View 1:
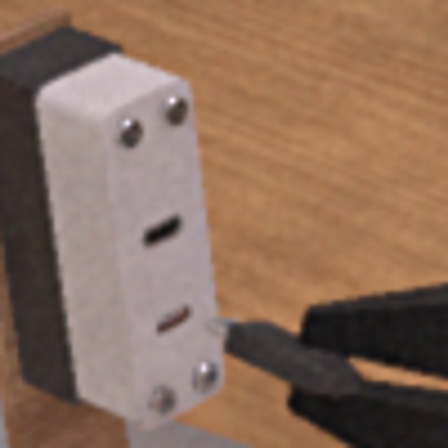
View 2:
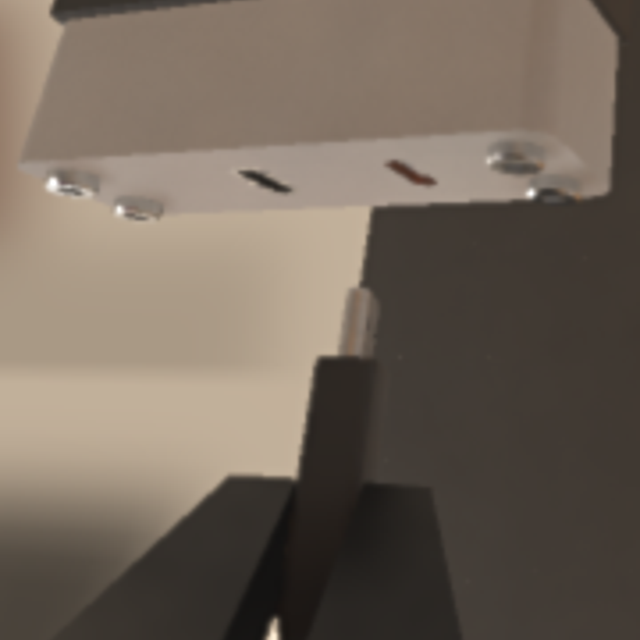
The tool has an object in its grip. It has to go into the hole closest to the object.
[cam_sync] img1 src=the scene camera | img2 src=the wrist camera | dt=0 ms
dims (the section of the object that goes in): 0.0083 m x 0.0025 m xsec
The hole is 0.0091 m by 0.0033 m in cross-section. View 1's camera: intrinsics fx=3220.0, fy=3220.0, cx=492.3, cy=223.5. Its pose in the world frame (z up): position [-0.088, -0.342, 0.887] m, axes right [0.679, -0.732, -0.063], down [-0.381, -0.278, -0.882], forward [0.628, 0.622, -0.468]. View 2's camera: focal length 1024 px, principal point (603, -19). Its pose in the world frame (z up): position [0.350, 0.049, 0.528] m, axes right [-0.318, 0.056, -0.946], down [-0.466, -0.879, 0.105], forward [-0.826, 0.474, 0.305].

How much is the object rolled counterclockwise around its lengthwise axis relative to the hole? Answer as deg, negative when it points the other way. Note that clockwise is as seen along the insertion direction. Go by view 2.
-20.6
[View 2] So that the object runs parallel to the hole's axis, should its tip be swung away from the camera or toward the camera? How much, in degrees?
toward, 0.8°
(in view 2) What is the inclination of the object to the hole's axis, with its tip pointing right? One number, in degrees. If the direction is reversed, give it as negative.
-1.2
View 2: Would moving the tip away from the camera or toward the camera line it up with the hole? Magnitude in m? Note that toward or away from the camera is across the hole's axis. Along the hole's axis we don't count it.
toward, 0.0017 m
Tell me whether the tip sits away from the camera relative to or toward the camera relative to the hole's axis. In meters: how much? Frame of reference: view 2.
away, 0.0017 m
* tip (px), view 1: (219, 324)
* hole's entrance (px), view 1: (173, 319)
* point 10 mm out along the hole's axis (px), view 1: (208, 335)
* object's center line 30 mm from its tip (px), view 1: (330, 376)
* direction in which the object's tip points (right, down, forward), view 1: [-0.73, -0.30, 0.61]
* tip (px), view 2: (364, 295)
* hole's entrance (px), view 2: (411, 173)
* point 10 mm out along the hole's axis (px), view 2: (398, 263)
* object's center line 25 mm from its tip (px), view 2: (325, 564)
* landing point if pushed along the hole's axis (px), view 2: (383, 174)
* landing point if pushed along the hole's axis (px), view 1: (172, 303)
